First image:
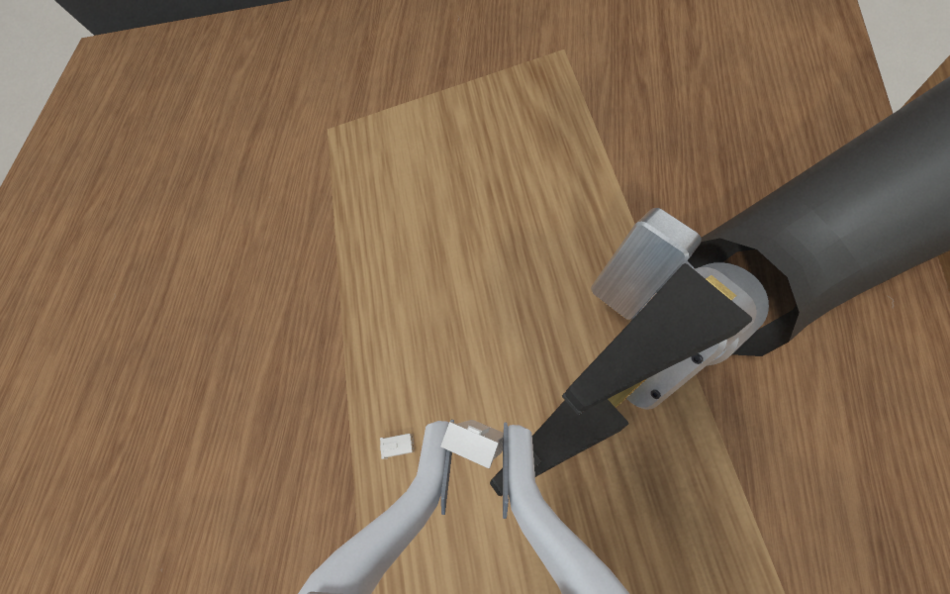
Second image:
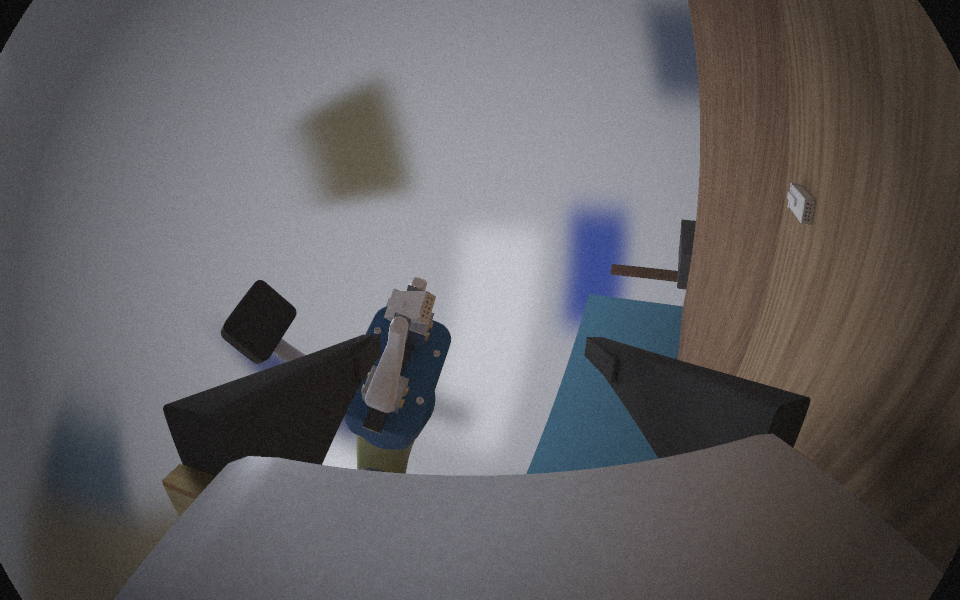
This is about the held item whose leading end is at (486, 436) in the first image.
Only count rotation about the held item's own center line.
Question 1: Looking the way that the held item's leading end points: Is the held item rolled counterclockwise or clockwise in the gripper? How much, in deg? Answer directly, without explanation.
Clockwise, 18 degrees
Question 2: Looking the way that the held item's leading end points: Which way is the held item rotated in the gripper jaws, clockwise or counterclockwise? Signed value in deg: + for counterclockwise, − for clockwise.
-18
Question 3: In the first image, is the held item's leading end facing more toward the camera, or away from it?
Away
